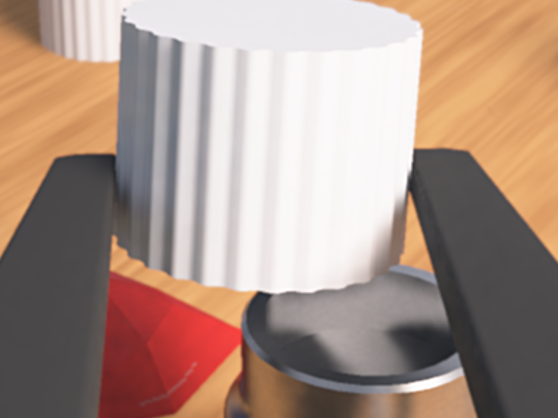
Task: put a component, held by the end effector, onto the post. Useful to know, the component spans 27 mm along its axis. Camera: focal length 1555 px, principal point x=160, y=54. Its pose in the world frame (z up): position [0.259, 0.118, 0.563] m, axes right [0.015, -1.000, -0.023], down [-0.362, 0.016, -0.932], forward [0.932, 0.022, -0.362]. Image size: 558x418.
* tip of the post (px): x=366, y=318
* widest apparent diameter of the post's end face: 243 px
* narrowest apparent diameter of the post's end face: 124 px
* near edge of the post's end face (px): x=369, y=385
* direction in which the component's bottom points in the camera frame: [-0.04, 0.97, 0.23]
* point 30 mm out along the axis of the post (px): x=373, y=82
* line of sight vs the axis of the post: 59 degrees
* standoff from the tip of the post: 7 mm
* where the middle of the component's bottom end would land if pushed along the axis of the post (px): x=258, y=290
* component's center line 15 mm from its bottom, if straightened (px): x=258, y=123

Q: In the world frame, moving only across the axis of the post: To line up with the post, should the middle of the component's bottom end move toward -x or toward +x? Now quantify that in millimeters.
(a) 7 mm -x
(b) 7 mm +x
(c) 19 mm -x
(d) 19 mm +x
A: a

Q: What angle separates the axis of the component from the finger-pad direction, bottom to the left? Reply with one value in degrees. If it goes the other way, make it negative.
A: 4

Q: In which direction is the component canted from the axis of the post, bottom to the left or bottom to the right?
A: left

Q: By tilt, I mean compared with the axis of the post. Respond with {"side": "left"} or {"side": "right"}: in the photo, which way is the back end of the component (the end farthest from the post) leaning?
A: {"side": "right"}

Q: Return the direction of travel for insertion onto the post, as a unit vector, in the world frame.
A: [0.00, 0.00, -1.00]

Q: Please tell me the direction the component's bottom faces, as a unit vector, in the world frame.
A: [-0.14, 0.06, -0.99]

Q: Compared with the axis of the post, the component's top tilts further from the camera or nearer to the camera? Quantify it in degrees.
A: 8 degrees further

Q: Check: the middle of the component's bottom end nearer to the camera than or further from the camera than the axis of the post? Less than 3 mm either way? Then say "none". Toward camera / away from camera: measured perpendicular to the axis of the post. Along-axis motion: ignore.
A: further

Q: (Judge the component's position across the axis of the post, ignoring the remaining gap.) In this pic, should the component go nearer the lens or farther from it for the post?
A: Nearer
